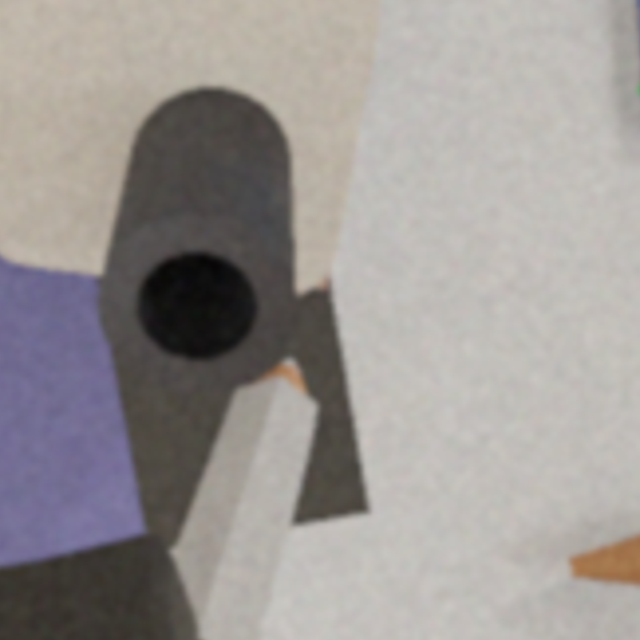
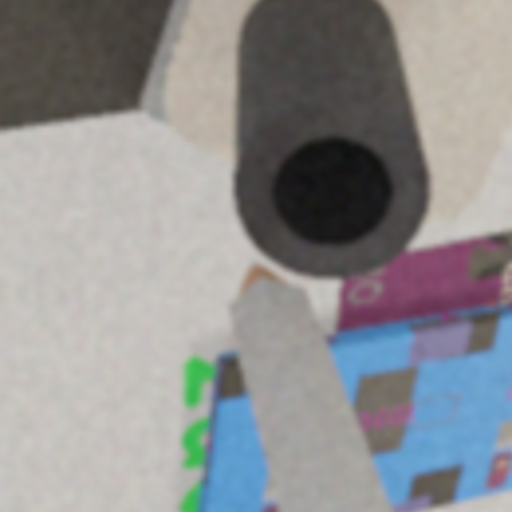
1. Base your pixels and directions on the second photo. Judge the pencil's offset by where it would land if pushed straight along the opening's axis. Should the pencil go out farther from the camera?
No

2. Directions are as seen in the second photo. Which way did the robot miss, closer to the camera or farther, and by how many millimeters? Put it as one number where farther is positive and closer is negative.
+8.5 mm

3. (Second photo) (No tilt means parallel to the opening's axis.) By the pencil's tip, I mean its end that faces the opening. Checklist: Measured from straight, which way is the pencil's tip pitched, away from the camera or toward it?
The tip is pitched 6° away from the camera.

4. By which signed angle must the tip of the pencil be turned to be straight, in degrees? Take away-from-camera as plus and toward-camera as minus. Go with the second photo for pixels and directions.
-6°

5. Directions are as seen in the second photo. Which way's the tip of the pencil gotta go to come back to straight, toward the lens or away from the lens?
Toward

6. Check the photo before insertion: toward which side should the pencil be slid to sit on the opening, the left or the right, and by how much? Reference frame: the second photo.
The right, 9.5 mm

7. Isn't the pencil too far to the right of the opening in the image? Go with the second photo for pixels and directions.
No

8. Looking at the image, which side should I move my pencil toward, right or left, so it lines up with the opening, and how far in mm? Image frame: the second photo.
Right, 9.5 mm

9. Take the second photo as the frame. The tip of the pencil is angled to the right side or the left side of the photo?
It is angled to the left side.

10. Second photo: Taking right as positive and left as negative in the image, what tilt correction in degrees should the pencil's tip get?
7°
